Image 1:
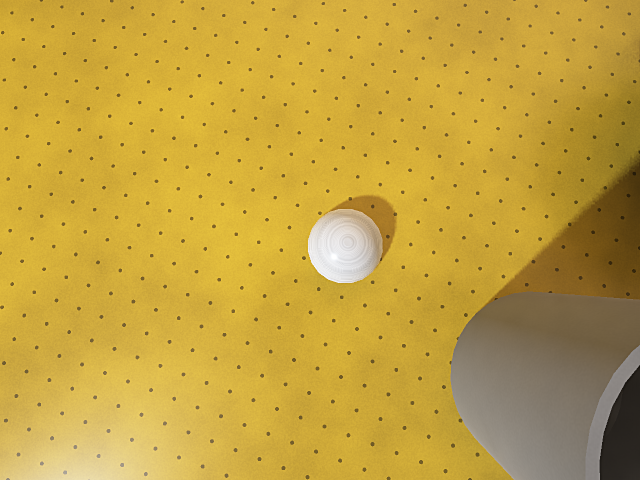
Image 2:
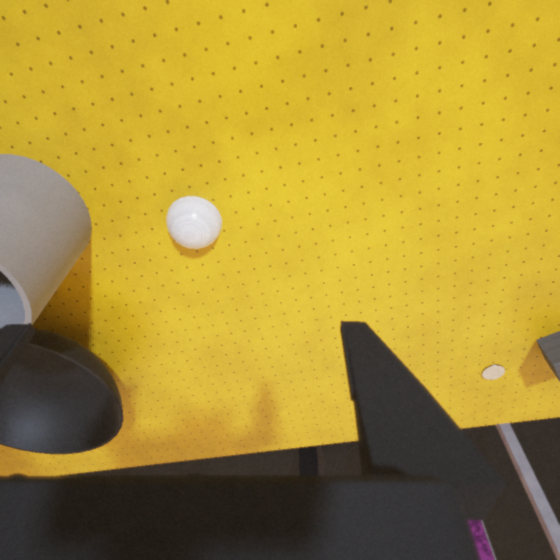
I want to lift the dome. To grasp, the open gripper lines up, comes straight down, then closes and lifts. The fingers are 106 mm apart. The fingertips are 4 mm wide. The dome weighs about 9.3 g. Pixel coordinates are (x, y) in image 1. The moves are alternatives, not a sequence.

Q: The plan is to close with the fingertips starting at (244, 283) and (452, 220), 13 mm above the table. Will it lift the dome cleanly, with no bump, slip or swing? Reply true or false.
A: false

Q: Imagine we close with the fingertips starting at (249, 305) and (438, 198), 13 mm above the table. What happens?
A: It slips out of the fingers as they lift.

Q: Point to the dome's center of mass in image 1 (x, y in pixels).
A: (346, 244)
